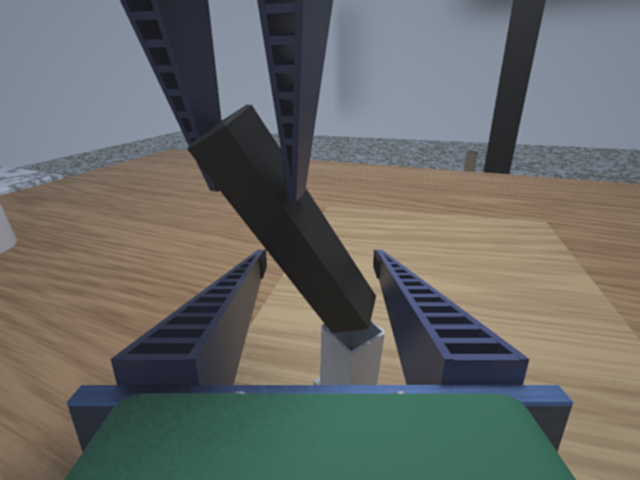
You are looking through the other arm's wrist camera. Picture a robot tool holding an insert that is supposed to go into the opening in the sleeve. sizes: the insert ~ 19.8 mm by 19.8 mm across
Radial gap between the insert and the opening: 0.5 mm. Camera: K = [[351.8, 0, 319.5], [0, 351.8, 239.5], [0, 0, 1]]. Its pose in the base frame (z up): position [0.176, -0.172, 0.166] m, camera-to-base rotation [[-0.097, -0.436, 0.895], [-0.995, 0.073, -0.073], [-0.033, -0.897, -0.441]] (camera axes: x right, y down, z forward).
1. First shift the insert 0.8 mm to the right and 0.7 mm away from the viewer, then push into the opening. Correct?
No. That move goes the wrong way. Swing the insert's tail end 31.2 deg to the right and 5.3 deg away from the viewer, pivoting on its tip. Twist it 33.2 deg clockwise, as seen from its tail end. Shift the insert 0.8 mm to the left and 0.7 mm away from the viewer. Then push it straight in.

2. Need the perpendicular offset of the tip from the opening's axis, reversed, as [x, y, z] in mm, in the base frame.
[0.9, 0.6, 0.1]

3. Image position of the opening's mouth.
[352, 328]

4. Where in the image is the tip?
[355, 316]

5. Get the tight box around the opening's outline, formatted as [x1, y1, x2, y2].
[323, 308, 382, 351]

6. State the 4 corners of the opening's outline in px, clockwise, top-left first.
[323, 325], [354, 308], [382, 331], [351, 351]

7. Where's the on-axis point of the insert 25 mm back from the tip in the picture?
[329, 279]

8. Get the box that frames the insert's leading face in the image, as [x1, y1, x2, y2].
[335, 299, 375, 333]

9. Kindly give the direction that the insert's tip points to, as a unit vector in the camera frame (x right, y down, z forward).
[0.51, 0.74, 0.43]

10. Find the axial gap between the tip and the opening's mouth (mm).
8.8

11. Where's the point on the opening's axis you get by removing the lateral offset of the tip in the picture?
[354, 314]

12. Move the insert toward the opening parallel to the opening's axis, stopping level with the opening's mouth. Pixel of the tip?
[354, 329]
